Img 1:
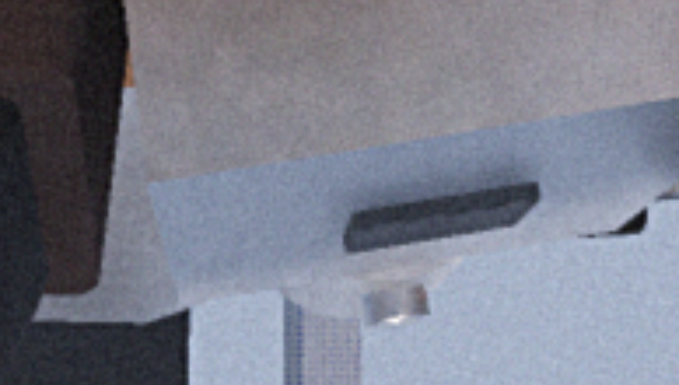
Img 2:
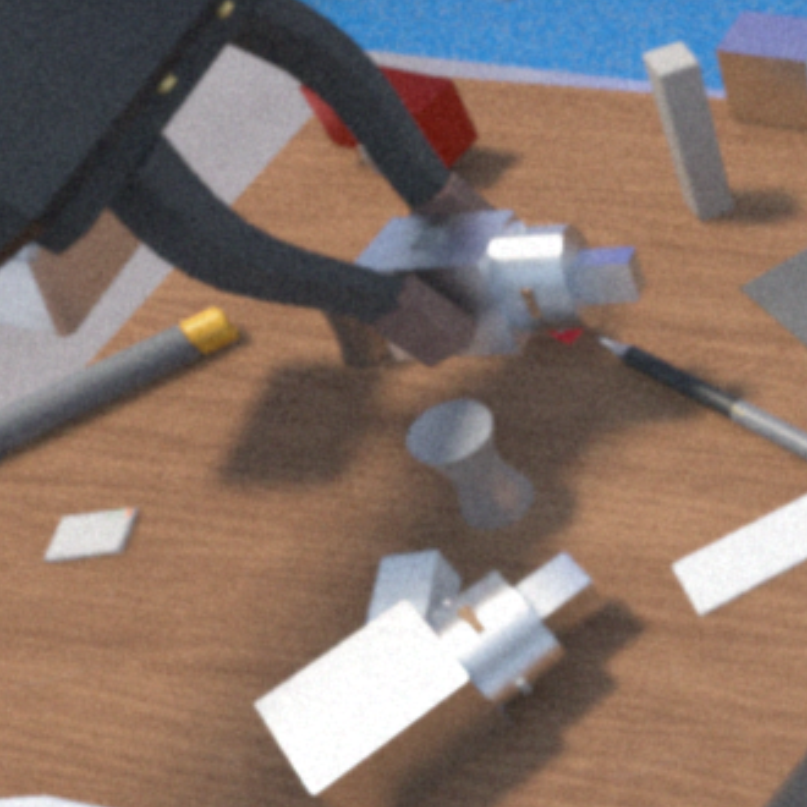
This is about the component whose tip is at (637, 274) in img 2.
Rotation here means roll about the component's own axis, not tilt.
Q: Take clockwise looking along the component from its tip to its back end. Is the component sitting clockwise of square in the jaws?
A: Yes
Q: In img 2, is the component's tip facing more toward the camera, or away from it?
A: Toward
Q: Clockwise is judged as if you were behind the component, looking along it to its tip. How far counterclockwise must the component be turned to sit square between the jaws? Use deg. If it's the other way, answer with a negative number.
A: -10
